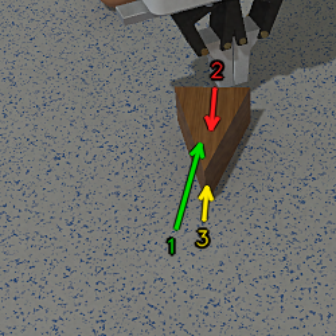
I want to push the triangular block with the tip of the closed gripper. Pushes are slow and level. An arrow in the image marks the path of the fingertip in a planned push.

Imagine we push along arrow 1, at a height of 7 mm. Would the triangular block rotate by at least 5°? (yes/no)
yes
